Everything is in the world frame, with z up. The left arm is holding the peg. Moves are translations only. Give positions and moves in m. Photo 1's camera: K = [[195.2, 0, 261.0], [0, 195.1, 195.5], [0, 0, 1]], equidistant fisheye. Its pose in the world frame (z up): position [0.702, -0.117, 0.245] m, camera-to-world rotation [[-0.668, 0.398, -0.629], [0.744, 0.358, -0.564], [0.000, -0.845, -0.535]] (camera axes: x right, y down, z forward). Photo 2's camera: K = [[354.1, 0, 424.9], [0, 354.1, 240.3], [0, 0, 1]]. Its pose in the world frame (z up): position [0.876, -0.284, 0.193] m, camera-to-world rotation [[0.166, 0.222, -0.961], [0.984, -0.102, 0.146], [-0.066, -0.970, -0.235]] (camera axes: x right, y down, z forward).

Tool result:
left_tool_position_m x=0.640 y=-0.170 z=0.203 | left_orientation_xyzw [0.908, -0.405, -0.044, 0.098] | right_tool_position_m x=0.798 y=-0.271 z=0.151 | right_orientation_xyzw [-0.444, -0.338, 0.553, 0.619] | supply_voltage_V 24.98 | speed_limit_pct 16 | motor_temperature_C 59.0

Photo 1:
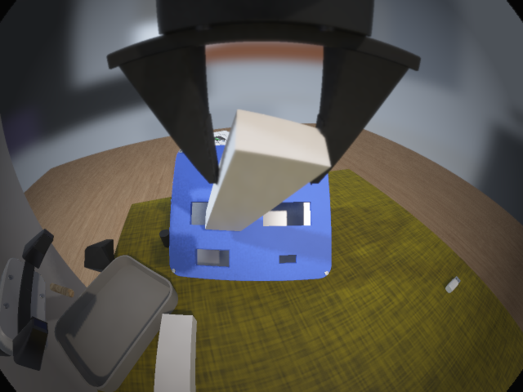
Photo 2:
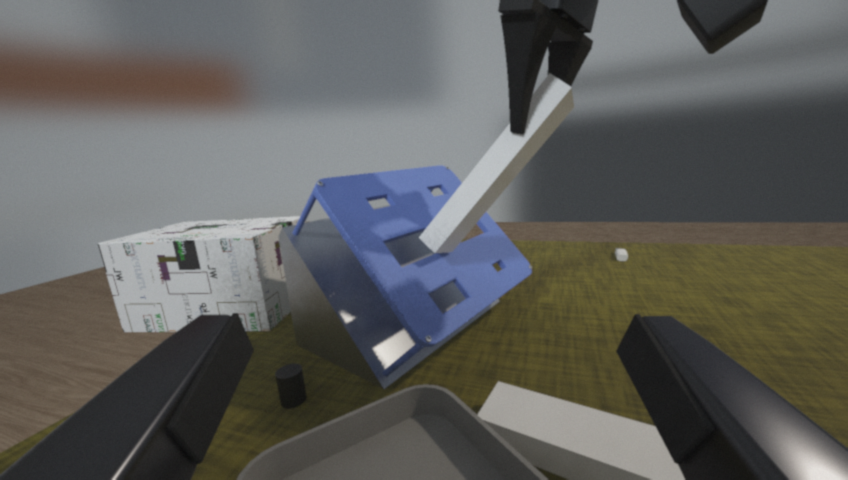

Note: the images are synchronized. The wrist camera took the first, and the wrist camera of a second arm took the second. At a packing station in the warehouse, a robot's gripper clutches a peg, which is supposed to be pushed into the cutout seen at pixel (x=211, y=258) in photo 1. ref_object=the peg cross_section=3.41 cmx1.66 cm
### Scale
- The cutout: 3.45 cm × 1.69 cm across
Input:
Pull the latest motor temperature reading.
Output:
59.0 C

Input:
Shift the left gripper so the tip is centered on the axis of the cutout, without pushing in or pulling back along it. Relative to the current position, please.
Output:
x=0.027 y=0.007 z=-0.026

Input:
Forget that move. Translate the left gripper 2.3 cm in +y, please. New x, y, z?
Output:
x=0.640 y=-0.147 z=0.203
